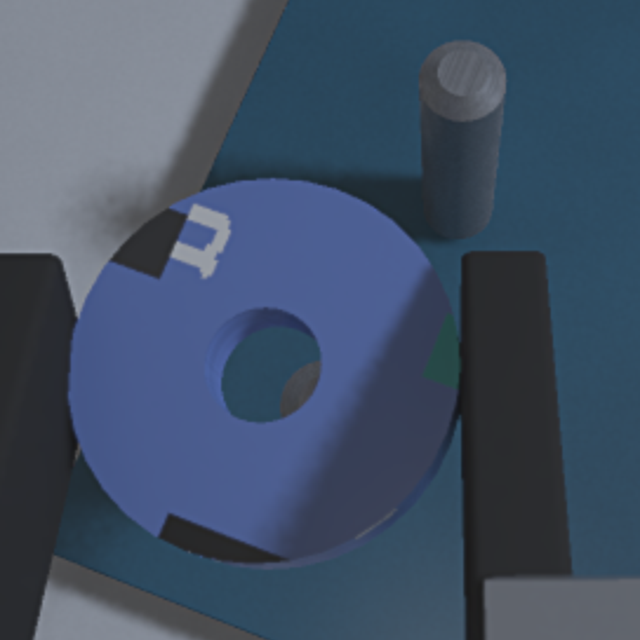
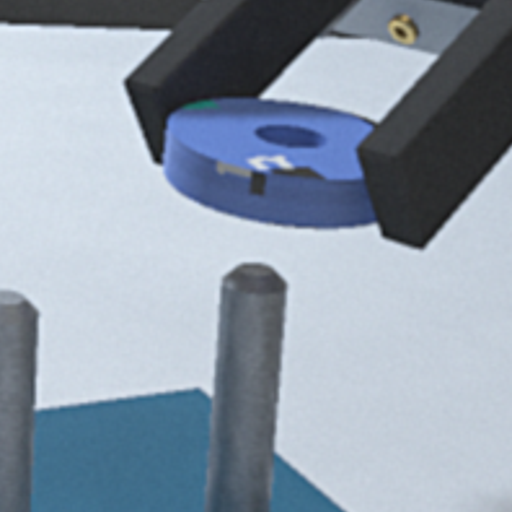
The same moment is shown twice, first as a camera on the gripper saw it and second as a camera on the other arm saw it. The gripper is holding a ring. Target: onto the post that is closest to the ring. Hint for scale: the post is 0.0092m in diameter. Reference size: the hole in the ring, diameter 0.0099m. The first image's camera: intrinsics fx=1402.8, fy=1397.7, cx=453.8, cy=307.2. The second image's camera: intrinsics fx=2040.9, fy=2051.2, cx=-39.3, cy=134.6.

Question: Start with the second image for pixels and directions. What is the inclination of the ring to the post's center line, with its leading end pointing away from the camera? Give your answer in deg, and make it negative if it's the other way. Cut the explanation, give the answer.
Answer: 1.4
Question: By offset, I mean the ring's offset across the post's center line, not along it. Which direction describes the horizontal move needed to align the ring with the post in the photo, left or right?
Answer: Left
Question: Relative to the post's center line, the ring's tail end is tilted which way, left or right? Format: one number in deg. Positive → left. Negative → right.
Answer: -2.9
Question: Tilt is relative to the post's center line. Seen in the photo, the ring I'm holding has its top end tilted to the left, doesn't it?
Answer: No
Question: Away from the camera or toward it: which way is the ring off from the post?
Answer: toward
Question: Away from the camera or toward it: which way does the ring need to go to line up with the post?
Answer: away
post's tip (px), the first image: (325, 401)
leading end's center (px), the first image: (276, 381)
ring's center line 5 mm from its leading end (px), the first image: (266, 369)
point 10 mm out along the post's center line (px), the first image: (316, 379)
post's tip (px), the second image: (255, 268)
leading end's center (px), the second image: (284, 185)
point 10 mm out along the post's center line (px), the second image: (260, 199)
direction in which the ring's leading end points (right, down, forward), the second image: [-0.08, 0.95, 0.32]
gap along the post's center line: 13 mm
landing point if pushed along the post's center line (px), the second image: (277, 274)
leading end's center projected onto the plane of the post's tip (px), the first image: (291, 408)
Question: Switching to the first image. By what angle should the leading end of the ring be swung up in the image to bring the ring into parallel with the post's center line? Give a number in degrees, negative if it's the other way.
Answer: -0.7
